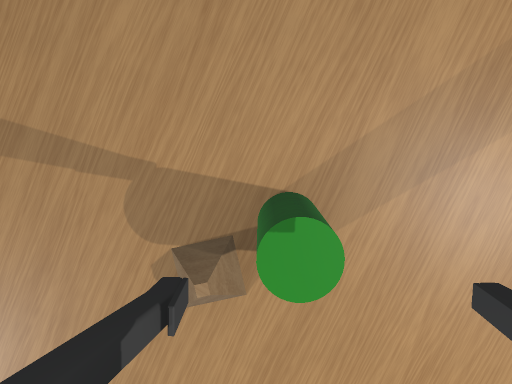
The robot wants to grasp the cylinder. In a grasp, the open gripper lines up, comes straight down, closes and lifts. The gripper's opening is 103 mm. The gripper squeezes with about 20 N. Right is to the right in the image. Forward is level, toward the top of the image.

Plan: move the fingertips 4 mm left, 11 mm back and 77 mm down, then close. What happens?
It's held firmly, and lifts cleanly.

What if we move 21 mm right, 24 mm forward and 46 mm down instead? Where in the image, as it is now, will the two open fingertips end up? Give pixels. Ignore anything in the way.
[249, 206] and [475, 209]

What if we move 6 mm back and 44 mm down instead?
[203, 269] and [426, 272]

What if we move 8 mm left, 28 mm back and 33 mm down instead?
[182, 324] and [414, 329]
